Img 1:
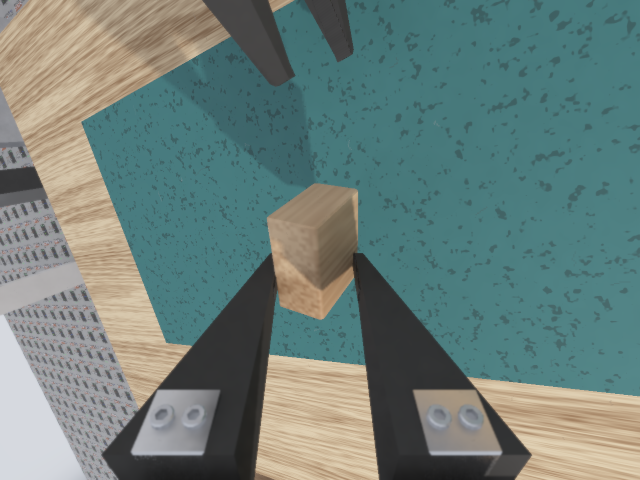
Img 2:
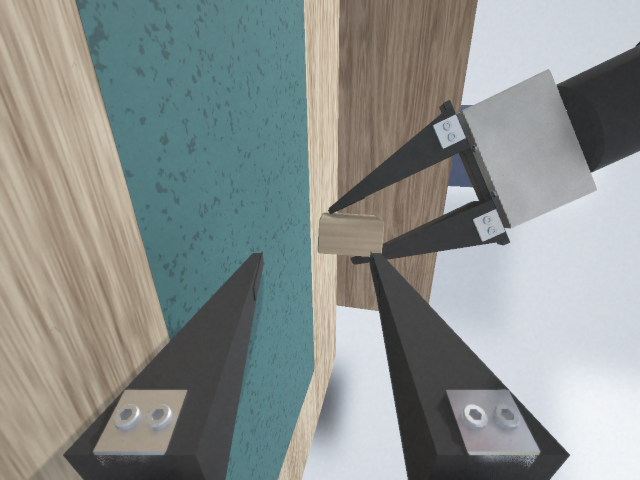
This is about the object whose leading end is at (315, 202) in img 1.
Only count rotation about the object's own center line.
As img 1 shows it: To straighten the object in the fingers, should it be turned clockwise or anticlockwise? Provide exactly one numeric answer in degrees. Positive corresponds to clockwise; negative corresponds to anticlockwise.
-28.7

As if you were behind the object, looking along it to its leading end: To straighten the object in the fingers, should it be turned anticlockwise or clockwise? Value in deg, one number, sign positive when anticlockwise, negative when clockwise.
-28.7

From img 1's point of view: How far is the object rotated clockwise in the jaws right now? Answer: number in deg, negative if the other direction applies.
28.7
